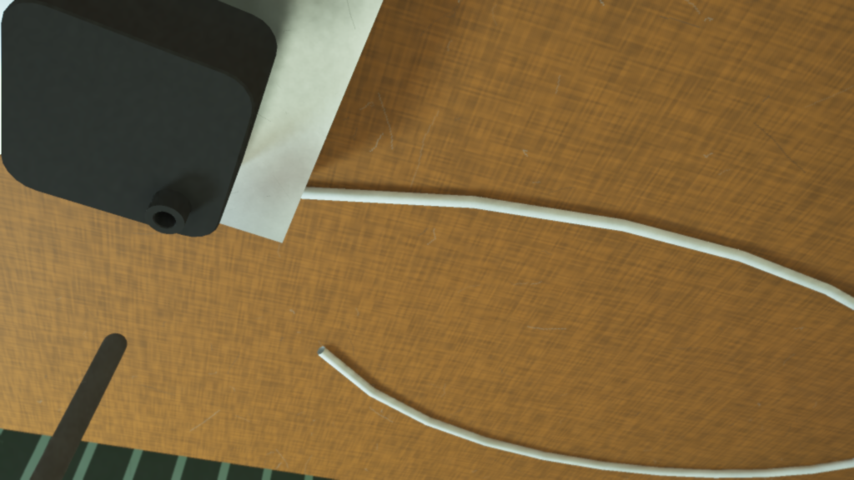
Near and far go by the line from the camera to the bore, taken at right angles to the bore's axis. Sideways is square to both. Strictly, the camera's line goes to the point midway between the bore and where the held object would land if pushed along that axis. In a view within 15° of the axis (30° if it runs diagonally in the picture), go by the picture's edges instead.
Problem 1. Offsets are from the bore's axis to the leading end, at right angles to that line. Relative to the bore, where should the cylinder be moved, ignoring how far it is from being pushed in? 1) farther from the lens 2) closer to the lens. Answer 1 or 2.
2
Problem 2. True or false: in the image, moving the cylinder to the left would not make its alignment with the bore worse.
True
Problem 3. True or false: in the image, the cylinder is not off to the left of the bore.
True
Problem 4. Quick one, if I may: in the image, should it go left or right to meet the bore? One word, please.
left
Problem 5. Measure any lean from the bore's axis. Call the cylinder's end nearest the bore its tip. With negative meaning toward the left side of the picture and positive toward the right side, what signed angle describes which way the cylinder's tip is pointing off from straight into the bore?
+2°
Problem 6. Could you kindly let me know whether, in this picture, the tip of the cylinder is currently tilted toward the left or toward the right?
The tip is tilted toward the right.
